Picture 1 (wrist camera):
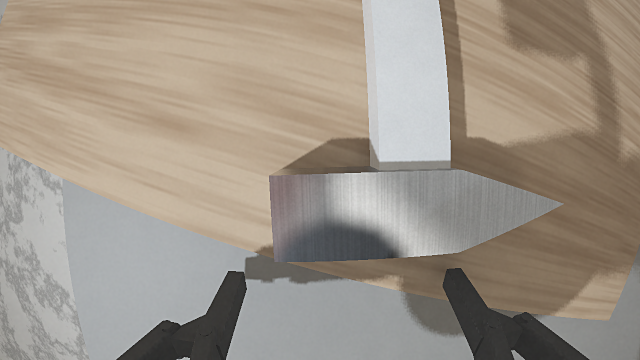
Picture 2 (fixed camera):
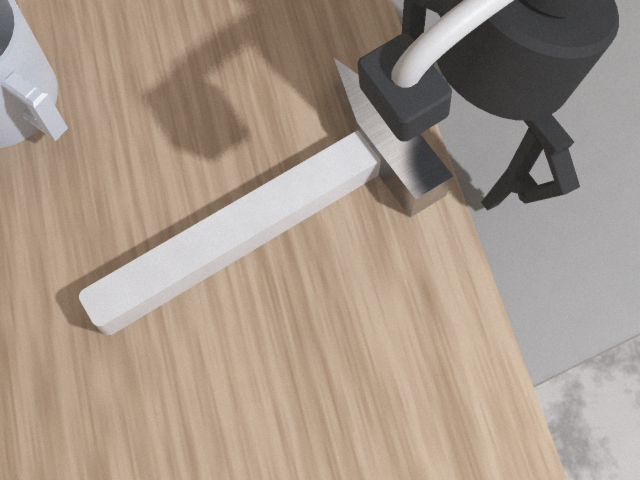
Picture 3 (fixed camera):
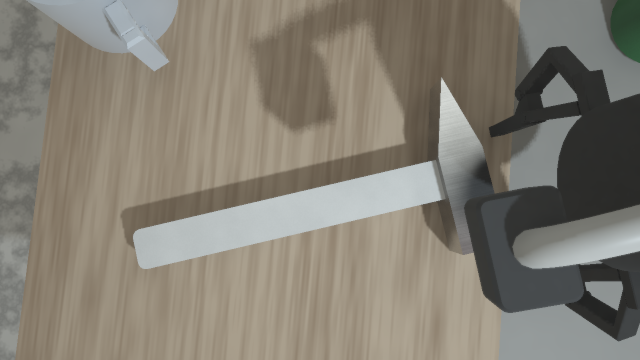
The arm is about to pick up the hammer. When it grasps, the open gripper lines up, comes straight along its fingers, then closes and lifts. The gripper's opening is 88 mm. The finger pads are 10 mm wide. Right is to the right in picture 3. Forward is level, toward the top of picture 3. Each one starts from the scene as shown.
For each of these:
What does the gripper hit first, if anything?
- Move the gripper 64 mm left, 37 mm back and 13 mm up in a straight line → The hammer
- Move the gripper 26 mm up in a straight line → Nothing
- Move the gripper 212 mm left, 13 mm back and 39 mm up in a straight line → The hammer
